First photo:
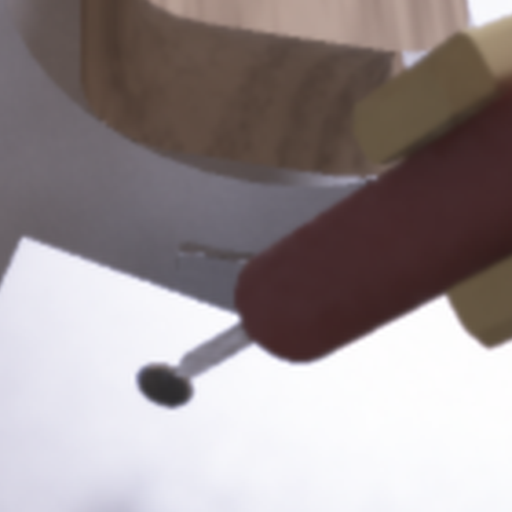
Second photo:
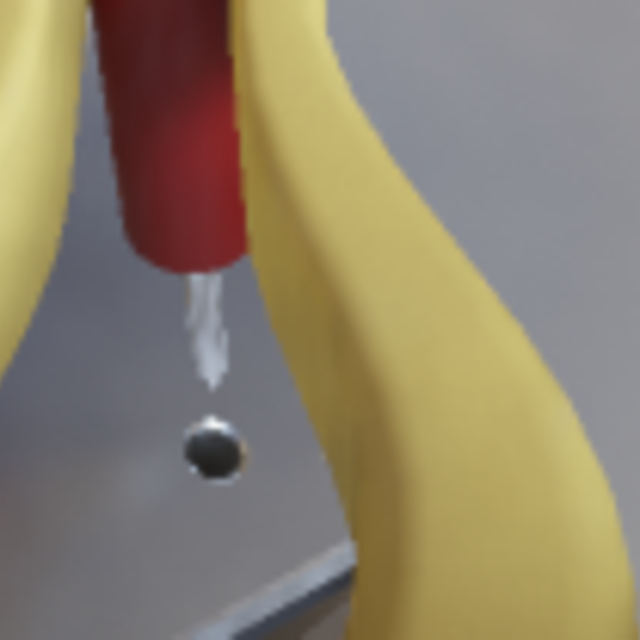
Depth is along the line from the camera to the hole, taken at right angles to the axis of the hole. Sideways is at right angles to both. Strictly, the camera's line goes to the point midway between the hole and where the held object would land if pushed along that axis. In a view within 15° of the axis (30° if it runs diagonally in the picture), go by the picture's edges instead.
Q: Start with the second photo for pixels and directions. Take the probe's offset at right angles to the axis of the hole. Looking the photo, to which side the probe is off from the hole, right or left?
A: Left
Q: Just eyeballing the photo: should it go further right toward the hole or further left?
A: It should go further right.
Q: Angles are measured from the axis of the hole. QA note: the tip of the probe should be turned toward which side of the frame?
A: Left
